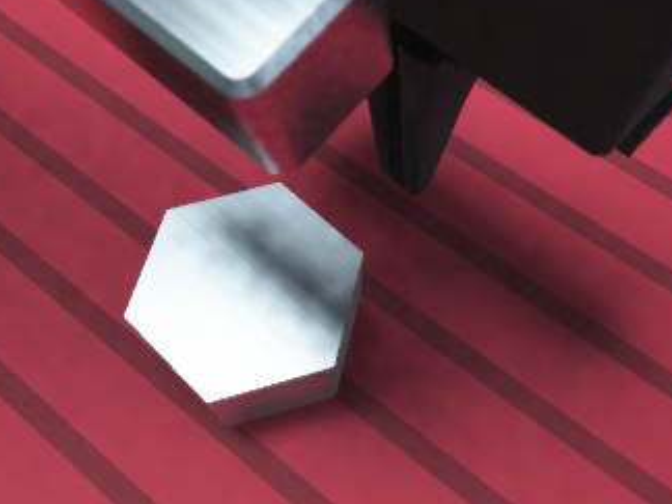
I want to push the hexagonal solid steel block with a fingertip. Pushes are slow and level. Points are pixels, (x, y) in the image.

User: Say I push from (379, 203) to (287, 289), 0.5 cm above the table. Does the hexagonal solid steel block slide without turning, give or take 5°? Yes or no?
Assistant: Yes
